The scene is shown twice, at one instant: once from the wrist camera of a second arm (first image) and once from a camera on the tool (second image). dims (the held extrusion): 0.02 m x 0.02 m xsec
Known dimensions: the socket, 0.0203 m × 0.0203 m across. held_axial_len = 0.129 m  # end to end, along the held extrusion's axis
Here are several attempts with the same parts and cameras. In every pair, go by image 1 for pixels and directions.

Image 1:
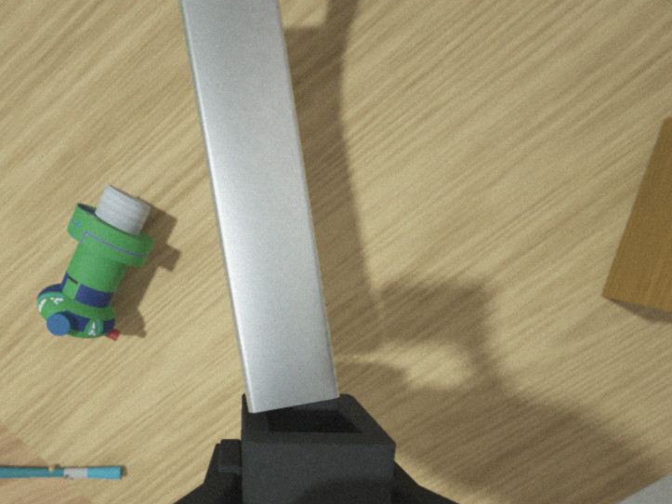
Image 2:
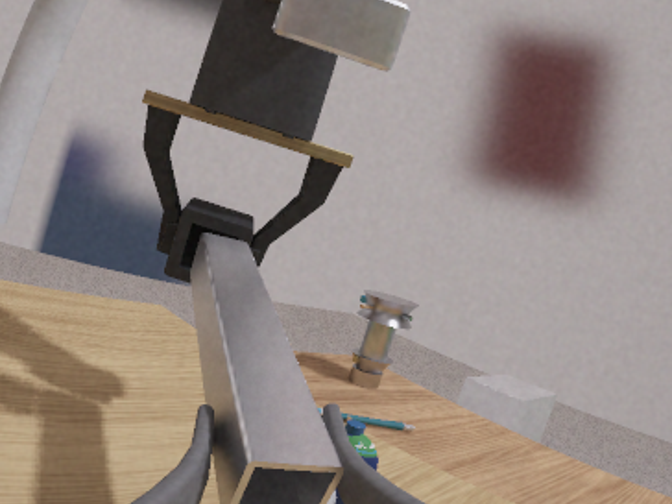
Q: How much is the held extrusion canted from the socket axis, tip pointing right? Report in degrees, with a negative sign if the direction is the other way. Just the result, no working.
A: 11

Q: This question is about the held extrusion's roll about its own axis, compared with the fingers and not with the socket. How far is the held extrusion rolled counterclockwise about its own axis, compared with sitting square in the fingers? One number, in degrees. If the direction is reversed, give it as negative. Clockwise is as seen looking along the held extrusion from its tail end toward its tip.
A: -17

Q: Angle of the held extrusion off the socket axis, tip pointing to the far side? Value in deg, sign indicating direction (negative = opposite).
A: -3

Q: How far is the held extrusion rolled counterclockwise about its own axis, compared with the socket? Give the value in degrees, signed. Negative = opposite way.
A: 1

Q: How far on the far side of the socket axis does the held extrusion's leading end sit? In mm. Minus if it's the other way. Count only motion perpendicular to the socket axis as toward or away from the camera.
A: -1

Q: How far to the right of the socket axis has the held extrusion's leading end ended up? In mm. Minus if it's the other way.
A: -5
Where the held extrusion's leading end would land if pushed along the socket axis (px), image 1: (287, 413)

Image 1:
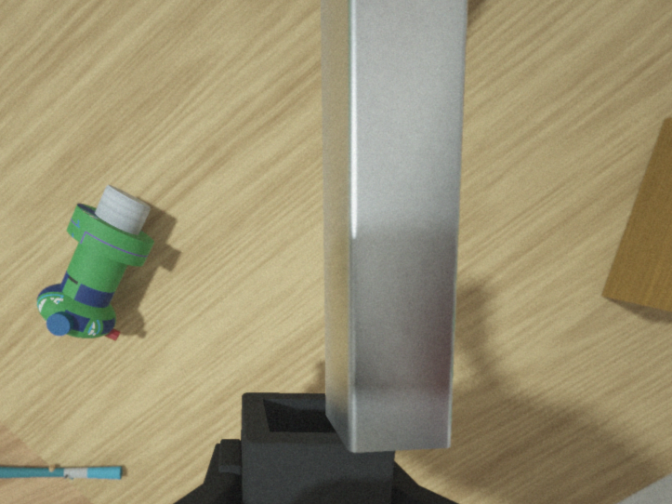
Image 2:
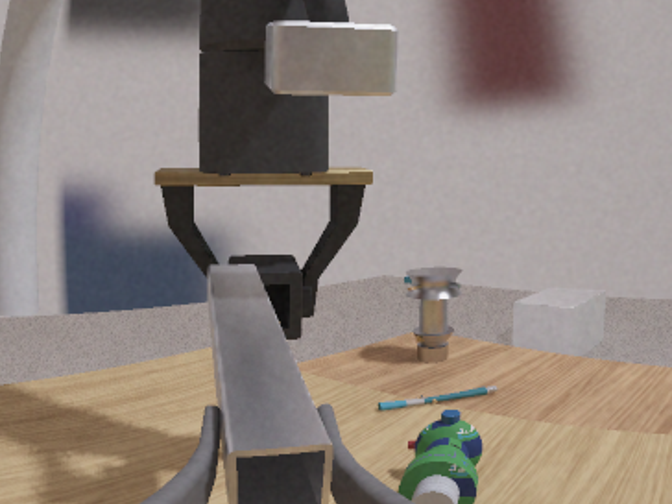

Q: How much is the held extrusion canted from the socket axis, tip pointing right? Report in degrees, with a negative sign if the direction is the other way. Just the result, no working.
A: 4

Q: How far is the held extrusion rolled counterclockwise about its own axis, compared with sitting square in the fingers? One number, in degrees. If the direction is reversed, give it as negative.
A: 0

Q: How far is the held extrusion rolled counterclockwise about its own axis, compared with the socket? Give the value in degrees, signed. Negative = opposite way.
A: 0

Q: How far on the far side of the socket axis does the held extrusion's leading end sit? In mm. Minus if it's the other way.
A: -5

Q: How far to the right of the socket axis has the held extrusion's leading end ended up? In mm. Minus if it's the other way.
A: 16
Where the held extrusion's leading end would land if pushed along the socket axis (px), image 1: (381, 432)
